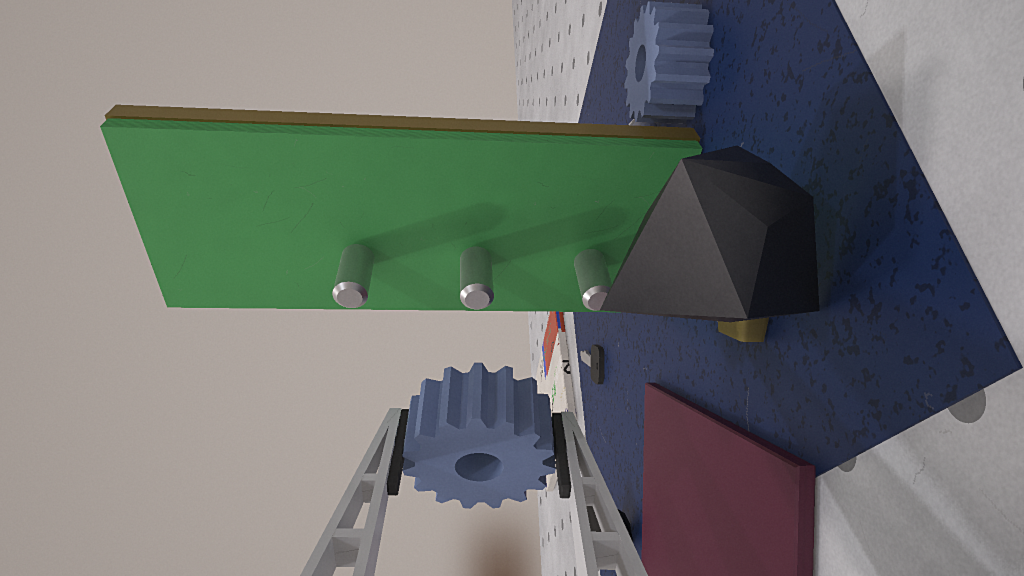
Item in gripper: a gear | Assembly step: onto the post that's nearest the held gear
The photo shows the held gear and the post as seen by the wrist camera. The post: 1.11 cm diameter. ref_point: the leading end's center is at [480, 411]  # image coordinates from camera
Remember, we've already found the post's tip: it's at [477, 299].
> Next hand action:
Swing the gear's back end 3° right, pivoting on its leading end. Move the gear 1 mm to the near side. Then slide it straight on.
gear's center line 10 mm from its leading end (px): [479, 442]
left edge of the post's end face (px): [464, 300]
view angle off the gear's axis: 51°
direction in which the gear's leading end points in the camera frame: [-0.01, -0.64, 0.77]
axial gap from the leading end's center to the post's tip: 46 mm
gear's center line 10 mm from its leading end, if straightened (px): [481, 441]
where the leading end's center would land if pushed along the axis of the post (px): [477, 301]
